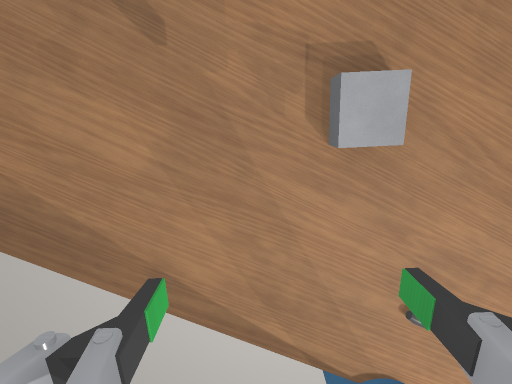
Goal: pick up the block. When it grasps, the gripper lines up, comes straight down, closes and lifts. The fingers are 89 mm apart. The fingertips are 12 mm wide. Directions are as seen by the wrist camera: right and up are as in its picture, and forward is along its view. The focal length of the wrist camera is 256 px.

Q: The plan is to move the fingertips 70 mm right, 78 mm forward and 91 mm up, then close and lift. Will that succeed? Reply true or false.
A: true

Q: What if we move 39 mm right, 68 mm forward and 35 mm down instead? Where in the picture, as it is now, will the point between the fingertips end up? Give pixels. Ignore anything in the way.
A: [331, 301]

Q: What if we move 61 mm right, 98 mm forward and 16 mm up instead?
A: [349, 218]

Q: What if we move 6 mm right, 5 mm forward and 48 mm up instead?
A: [297, 162]

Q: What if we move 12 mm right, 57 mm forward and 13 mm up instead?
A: [293, 230]

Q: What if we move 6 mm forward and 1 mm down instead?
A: [282, 283]

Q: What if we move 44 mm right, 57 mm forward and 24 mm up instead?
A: [346, 212]

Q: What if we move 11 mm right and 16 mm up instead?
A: [313, 246]
